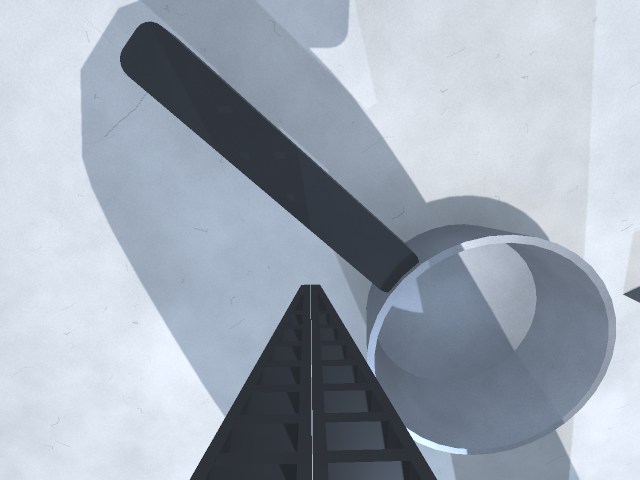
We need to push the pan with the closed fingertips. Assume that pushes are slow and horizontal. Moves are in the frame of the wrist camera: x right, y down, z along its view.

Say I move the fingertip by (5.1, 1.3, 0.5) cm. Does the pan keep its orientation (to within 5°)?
Yes

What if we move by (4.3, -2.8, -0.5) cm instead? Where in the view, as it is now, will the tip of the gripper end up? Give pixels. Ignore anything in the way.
(409, 229)

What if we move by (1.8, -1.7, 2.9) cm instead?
(345, 252)

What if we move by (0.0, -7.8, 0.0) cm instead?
(310, 119)

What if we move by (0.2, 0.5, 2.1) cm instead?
(316, 296)

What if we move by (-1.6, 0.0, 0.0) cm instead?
(274, 292)

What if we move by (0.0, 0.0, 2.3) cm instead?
(311, 286)
